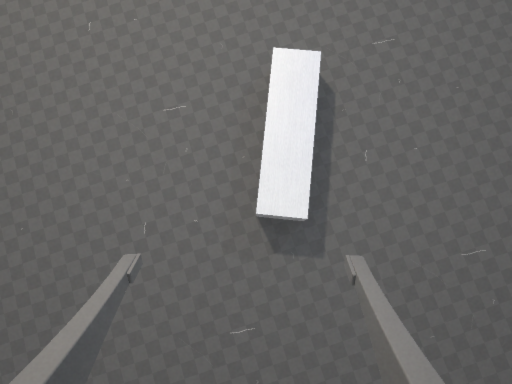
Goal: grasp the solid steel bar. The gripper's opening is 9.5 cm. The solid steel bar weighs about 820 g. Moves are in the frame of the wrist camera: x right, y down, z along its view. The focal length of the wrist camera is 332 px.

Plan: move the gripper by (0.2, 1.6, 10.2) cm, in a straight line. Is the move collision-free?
No
